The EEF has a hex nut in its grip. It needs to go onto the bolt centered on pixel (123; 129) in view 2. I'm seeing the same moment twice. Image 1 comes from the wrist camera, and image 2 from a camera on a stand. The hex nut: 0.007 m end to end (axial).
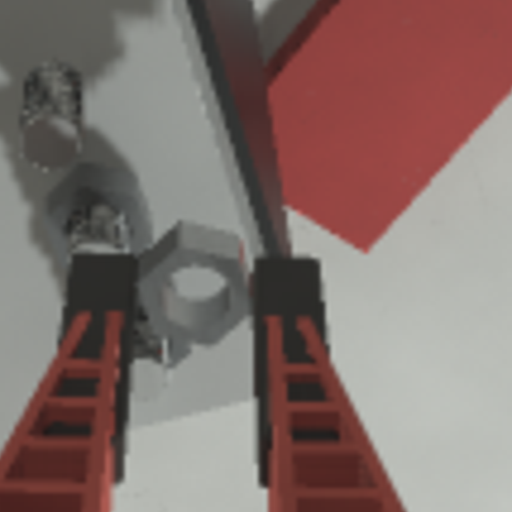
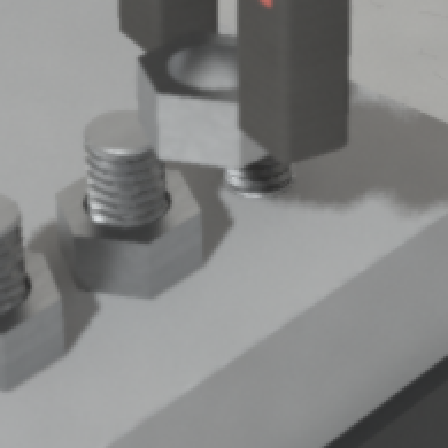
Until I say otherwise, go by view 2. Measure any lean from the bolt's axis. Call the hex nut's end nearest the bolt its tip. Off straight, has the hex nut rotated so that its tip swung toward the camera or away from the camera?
Toward the camera
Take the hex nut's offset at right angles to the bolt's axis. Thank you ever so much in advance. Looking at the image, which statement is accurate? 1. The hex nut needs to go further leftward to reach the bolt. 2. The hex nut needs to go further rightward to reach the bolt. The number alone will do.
1
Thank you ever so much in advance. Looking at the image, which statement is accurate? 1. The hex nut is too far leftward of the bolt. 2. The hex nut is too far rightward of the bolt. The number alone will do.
2
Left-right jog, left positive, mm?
8.6 mm
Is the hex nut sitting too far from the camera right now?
No
